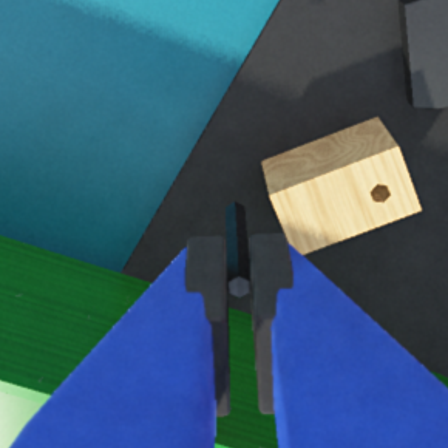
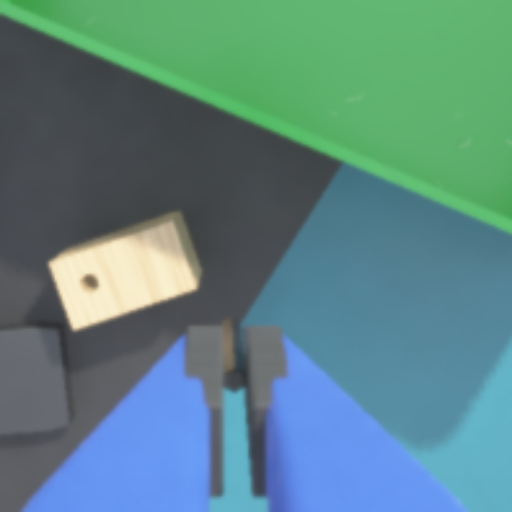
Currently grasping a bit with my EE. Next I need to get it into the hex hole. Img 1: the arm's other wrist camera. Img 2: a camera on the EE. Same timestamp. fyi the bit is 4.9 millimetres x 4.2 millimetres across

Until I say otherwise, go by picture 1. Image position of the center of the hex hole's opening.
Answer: [380, 193]
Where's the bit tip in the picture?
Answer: [235, 211]
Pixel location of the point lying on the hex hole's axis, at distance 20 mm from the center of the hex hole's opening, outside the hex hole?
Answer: [401, 231]
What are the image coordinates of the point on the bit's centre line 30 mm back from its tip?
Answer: [238, 278]
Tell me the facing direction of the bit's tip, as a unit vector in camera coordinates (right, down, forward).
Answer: [0.00, -0.24, 0.97]
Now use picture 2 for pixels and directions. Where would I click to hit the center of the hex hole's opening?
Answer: [89, 283]
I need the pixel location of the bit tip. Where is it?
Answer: [231, 326]
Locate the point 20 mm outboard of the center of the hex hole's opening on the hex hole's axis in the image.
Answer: [71, 302]
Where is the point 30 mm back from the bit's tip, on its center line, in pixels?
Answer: [233, 374]
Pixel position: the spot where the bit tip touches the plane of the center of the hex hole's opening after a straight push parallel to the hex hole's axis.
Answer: [232, 307]
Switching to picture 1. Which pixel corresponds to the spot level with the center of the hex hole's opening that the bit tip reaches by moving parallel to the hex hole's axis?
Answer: [231, 179]
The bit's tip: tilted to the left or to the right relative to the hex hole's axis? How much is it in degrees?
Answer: Right, 1 degree
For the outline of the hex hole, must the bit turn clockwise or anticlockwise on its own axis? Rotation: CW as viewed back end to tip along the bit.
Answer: Anticlockwise
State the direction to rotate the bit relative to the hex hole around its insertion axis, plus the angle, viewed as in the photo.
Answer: counterclockwise, 19°
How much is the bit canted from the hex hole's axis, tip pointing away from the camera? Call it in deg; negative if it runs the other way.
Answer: 2
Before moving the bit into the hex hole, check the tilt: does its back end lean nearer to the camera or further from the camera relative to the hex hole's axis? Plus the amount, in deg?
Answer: Nearer, 2 degrees
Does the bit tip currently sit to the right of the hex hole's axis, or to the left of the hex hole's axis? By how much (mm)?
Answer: Left, 32.8 mm
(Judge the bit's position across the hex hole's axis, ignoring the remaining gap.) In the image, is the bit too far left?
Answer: Yes
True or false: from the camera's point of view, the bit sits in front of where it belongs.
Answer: True
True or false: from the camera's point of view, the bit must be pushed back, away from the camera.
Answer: True
